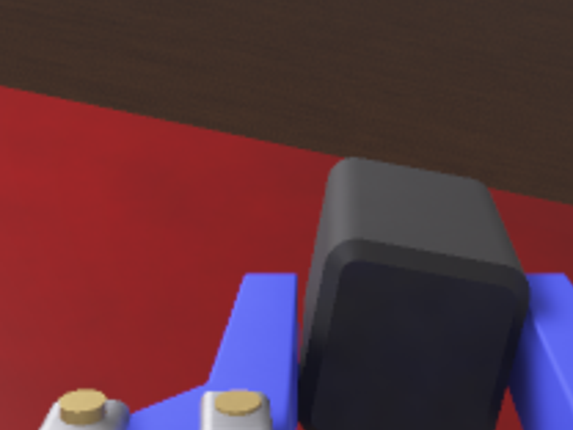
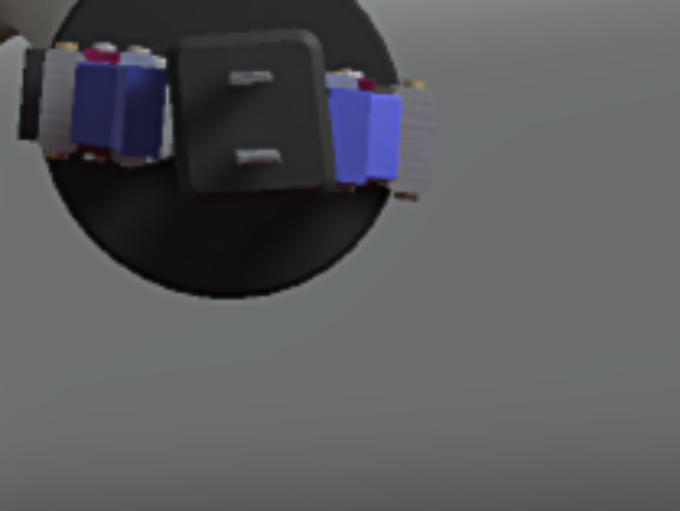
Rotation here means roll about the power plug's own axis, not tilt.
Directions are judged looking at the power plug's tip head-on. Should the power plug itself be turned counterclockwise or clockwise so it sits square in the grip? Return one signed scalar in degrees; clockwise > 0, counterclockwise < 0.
10
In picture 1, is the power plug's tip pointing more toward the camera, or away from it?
away
